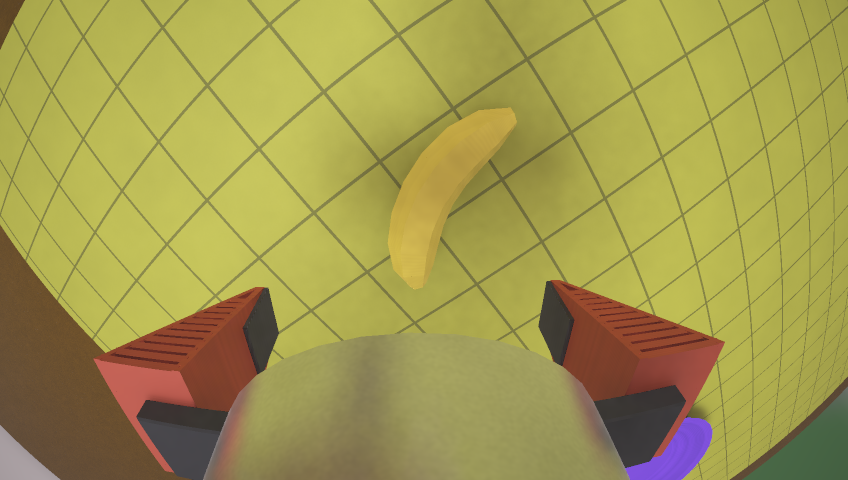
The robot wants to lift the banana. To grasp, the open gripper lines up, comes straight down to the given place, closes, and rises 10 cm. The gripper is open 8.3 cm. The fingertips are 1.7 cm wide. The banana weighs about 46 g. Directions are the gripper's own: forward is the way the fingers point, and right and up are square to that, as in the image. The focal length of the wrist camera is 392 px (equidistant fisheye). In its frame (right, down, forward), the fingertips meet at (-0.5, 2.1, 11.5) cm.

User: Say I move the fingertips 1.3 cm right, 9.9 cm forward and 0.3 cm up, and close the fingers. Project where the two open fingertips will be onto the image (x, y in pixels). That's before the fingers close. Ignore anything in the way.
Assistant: (351, 196) and (507, 193)

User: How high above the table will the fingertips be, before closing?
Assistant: 1.1 cm

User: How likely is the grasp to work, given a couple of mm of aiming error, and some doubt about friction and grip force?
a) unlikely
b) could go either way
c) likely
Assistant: b

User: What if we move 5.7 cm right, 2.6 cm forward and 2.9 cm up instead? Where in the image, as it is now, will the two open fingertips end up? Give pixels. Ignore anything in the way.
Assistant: (453, 189) and (663, 192)

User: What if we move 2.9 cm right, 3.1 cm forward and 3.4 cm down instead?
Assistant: (377, 336) and (569, 326)
